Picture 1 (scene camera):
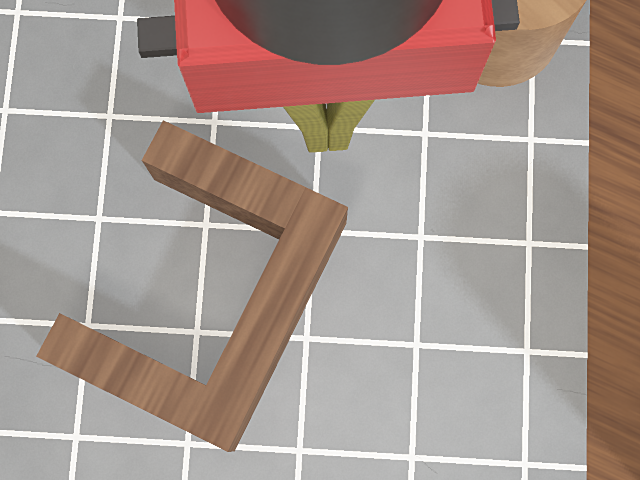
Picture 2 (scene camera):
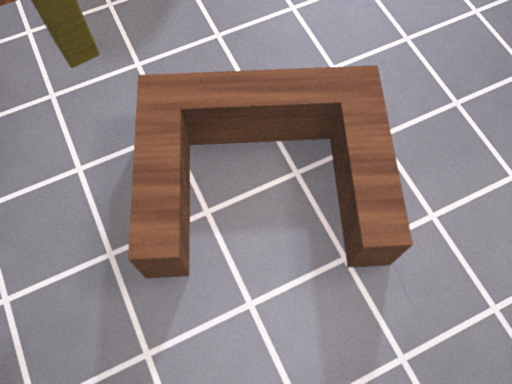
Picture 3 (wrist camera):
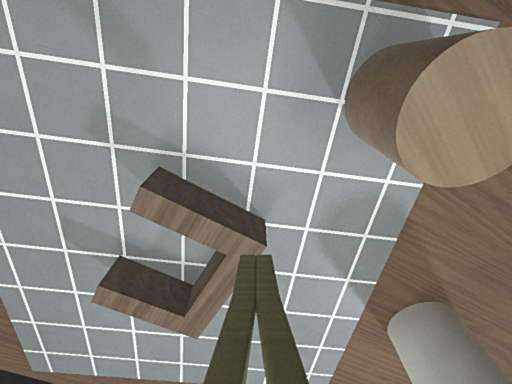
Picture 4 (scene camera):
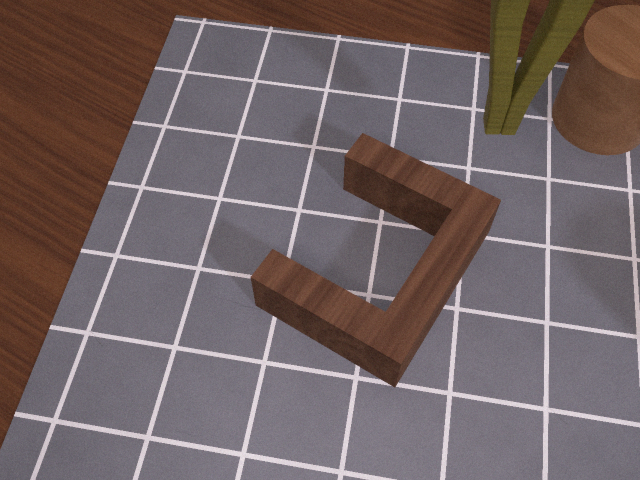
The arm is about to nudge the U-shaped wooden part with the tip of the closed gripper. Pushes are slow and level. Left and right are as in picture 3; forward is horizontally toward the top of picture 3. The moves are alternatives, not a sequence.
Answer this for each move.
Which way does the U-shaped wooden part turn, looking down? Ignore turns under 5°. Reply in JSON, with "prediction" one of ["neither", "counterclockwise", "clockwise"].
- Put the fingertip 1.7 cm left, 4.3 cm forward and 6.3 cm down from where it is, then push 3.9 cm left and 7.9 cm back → {"prediction": "counterclockwise"}
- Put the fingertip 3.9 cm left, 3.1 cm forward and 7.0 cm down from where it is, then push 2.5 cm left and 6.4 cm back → {"prediction": "counterclockwise"}
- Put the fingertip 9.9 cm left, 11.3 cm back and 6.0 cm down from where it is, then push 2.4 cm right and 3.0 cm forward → {"prediction": "neither"}
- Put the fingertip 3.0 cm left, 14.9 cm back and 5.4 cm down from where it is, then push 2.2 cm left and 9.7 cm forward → {"prediction": "clockwise"}
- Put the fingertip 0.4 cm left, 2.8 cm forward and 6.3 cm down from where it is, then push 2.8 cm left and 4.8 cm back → {"prediction": "neither"}
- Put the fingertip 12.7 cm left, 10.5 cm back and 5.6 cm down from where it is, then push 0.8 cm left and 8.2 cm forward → {"prediction": "clockwise"}
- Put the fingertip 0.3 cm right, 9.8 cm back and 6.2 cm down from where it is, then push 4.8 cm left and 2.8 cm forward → {"prediction": "clockwise"}
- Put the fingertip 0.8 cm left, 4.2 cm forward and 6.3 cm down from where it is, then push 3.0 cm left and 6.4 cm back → {"prediction": "neither"}
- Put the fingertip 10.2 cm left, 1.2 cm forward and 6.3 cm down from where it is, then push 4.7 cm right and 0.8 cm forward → {"prediction": "clockwise"}
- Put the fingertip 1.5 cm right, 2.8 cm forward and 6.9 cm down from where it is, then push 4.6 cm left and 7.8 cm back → {"prediction": "clockwise"}
